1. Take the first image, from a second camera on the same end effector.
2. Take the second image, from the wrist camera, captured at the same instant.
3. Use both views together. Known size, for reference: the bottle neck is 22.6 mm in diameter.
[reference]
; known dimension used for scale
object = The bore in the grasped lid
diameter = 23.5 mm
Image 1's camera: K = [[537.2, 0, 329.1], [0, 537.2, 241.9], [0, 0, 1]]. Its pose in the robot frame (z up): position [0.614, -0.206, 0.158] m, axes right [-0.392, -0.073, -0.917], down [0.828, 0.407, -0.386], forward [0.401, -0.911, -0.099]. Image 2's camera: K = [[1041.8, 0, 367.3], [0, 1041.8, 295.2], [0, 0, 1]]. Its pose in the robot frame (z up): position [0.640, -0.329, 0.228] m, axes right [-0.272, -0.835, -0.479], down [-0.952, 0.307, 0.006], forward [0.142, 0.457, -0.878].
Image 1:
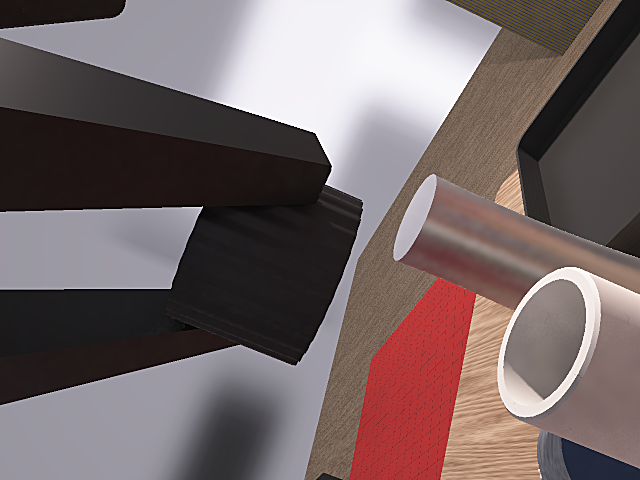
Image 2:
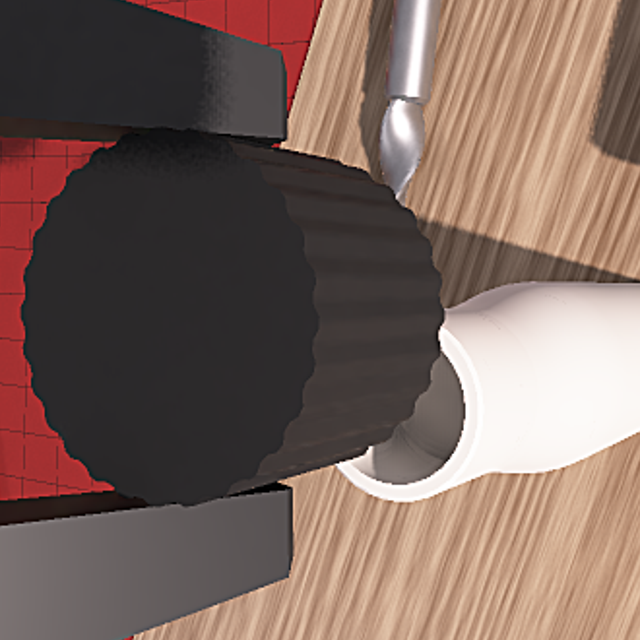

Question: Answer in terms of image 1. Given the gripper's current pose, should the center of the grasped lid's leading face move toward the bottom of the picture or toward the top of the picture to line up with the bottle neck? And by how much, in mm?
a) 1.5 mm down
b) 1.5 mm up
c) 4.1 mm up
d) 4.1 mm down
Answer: c
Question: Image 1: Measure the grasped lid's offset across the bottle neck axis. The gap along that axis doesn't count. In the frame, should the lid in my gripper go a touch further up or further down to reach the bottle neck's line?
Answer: up
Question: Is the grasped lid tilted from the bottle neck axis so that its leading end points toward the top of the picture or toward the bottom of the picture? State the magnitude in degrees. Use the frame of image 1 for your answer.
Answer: 0°
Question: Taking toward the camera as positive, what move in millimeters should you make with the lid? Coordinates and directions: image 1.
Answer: 12.7 mm
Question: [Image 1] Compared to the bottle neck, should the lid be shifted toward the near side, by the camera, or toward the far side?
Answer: Toward the near side, 12.7 mm.
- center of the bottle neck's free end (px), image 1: (540, 340)
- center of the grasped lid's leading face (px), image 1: (326, 281)
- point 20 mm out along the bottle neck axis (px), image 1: (411, 286)
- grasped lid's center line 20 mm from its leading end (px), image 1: (207, 232)
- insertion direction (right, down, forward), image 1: [0.92, 0.39, 0.10]
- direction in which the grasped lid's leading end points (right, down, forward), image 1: [0.92, 0.39, 0.10]
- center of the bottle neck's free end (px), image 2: (393, 406)
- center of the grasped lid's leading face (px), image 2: (304, 311)
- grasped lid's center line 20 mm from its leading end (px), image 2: (159, 317)
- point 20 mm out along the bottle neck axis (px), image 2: (302, 425)
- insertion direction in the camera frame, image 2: [0.48, -0.01, 0.88]
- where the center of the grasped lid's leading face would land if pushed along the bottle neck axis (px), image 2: (440, 306)
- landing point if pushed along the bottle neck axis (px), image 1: (492, 350)
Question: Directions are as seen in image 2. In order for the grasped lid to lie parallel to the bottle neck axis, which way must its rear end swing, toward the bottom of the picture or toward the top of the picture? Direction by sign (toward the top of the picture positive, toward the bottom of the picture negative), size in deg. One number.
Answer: 0
